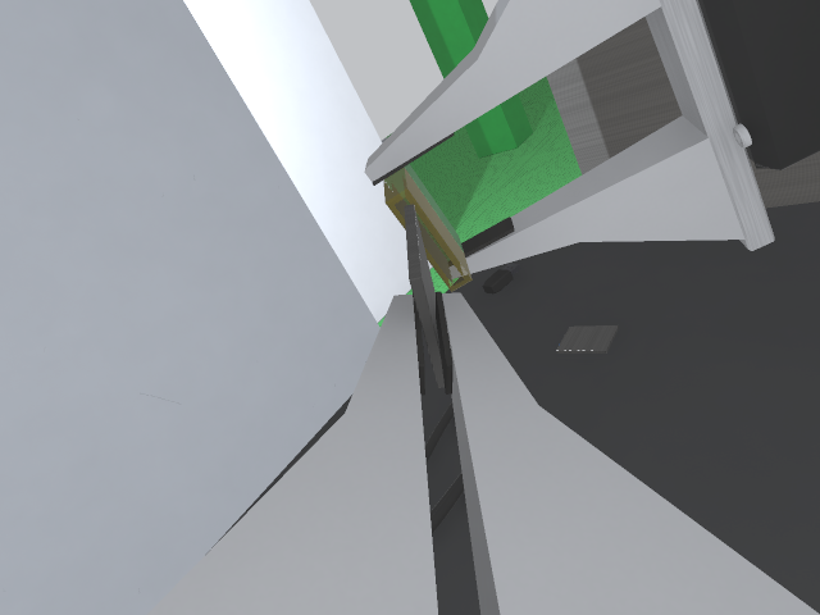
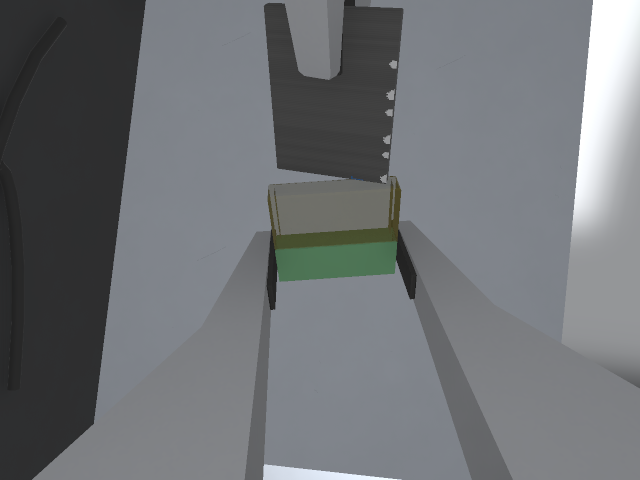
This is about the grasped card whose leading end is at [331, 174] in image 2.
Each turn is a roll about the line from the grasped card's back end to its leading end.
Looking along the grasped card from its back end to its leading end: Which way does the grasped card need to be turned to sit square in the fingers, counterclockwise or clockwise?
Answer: Clockwise

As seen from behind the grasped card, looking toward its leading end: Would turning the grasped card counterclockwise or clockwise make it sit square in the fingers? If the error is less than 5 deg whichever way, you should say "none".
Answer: Clockwise

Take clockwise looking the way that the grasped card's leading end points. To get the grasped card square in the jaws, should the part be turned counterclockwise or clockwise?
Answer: Clockwise
